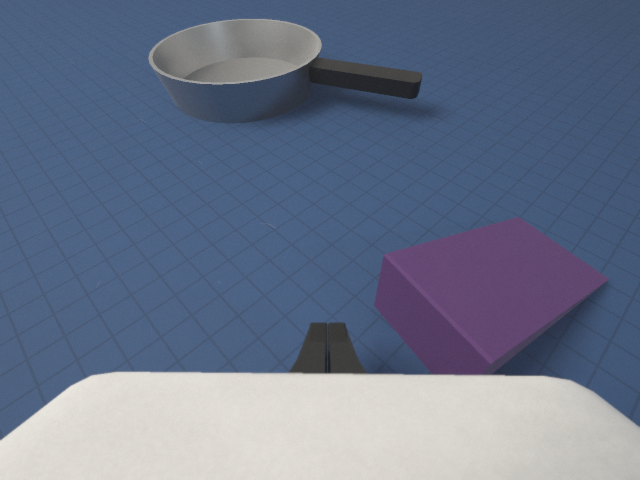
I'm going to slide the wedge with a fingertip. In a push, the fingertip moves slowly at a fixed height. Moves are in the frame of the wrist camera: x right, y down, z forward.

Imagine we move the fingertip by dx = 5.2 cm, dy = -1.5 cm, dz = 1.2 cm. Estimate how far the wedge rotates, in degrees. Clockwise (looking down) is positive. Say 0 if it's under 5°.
0

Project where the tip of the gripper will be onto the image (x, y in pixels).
[442, 294]

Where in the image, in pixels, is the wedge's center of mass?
[479, 293]
